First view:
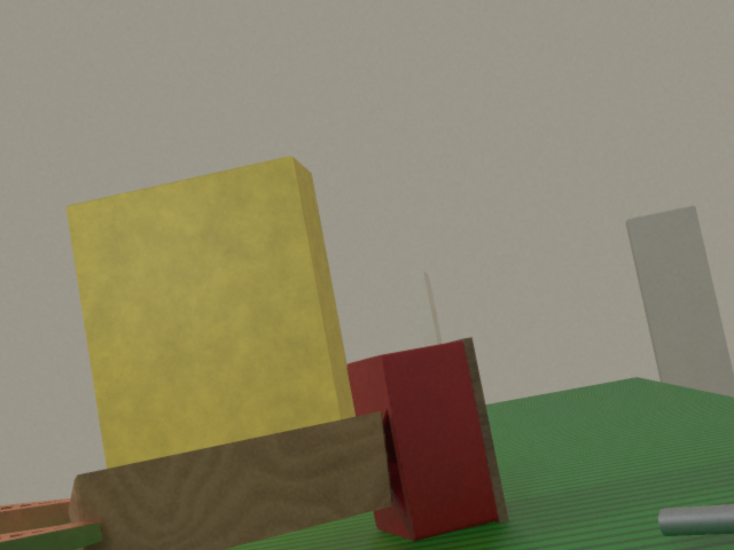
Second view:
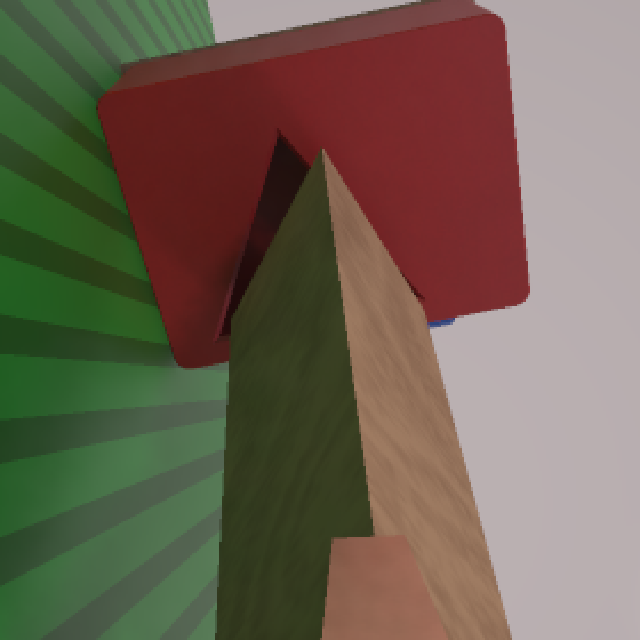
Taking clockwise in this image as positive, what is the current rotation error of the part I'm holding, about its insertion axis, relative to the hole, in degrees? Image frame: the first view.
+9°
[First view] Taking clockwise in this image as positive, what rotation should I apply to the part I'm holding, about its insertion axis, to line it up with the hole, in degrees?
-9°
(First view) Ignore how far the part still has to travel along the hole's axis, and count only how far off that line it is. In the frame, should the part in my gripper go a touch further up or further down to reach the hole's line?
down
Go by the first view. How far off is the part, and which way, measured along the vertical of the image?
5 mm toward the top
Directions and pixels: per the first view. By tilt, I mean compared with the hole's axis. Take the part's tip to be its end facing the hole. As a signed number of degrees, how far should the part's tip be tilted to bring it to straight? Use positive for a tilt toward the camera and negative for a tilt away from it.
+8°
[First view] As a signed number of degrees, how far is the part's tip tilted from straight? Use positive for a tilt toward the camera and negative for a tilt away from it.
-8°
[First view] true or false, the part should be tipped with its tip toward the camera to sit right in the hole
true
